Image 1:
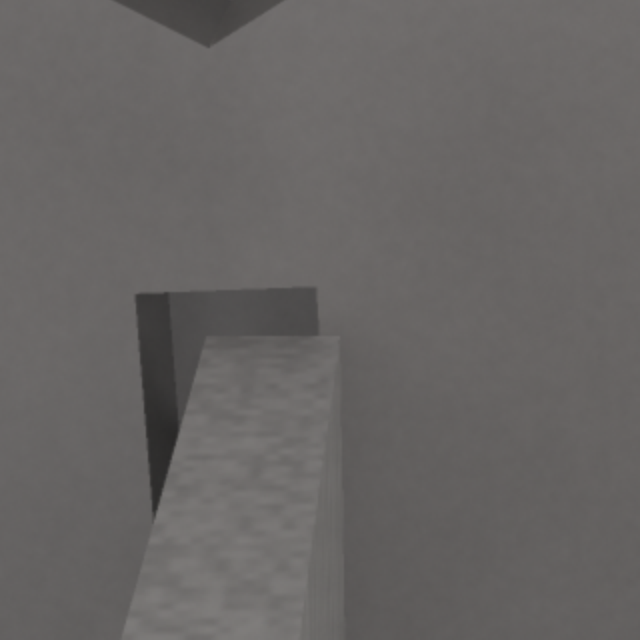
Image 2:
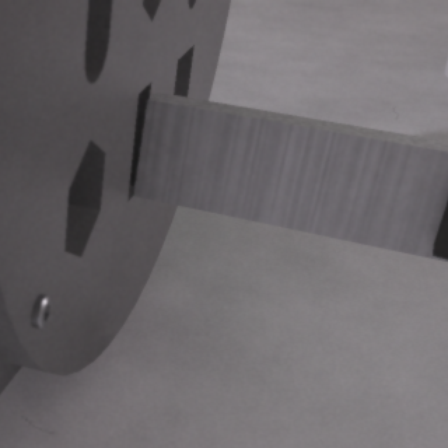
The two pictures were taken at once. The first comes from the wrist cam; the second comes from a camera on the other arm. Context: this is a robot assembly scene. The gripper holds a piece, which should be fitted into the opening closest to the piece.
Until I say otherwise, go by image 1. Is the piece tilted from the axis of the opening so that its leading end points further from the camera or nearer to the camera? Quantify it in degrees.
nearer, 2°
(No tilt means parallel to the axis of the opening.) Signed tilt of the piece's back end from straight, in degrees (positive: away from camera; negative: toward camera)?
+2°
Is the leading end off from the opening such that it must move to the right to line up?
no
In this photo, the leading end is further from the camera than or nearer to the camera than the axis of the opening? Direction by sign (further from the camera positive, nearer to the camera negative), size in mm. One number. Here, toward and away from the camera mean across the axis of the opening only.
0.4
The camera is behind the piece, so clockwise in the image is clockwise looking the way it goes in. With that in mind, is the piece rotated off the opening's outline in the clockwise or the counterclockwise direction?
It's rotated off in the clockwise direction.
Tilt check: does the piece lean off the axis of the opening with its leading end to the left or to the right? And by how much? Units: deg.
left, 1°
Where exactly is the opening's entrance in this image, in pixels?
(240, 498)
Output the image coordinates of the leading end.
(278, 516)
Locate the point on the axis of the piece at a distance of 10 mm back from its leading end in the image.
(263, 602)
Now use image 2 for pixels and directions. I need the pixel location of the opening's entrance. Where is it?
(139, 142)
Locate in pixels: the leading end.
(143, 144)
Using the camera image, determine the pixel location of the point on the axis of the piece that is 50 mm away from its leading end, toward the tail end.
(369, 187)
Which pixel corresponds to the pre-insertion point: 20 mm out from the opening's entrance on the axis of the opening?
(226, 156)
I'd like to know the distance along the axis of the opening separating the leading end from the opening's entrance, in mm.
0.5 mm
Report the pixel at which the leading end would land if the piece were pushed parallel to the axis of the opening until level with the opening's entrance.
(141, 144)
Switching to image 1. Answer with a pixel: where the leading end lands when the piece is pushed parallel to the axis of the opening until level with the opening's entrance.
(278, 512)
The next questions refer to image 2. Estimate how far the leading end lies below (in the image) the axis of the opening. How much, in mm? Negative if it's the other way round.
0.2
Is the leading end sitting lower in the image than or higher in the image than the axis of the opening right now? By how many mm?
lower, 0.2 mm
